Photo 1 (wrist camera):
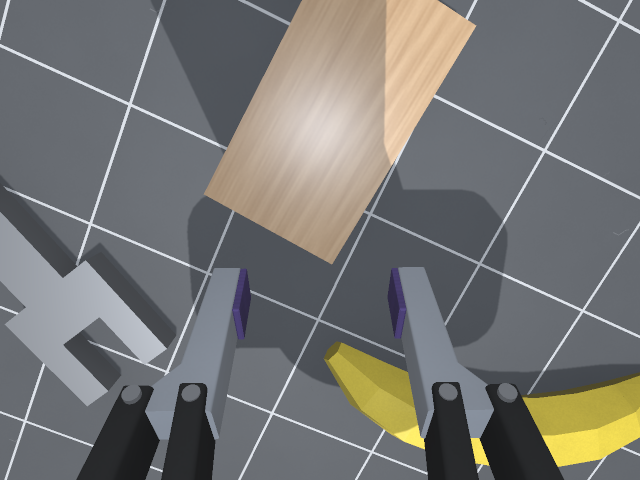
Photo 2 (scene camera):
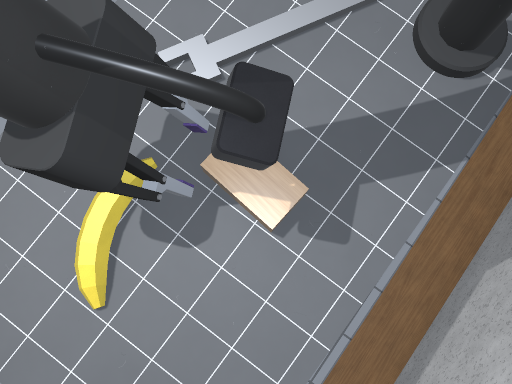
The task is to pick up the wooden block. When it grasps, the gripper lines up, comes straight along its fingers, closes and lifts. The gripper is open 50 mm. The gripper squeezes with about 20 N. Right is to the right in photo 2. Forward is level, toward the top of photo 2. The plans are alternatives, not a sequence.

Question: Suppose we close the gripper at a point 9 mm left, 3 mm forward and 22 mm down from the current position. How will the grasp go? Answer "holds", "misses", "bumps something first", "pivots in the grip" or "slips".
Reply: misses

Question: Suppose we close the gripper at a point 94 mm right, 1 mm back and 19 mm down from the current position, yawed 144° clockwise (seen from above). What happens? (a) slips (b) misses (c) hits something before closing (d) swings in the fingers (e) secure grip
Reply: c

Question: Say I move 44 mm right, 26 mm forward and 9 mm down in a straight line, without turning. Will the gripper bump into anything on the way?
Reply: Yes.
